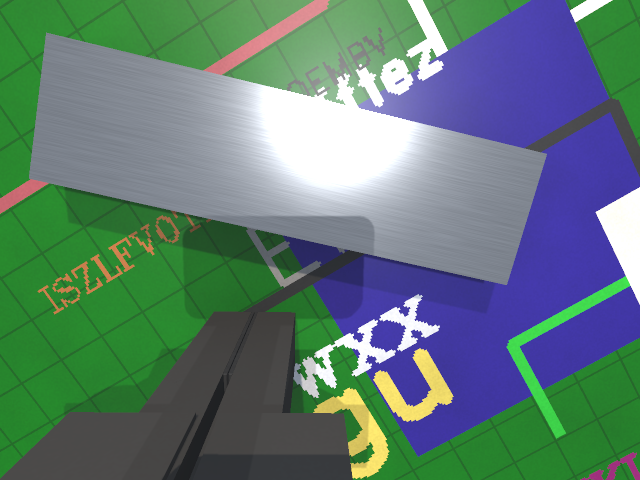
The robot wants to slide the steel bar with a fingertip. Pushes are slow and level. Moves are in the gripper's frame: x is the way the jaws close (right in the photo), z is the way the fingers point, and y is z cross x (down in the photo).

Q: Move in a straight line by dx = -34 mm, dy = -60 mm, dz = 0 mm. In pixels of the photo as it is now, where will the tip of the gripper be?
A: (139, 144)

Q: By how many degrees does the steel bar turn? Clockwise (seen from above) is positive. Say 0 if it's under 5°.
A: 19
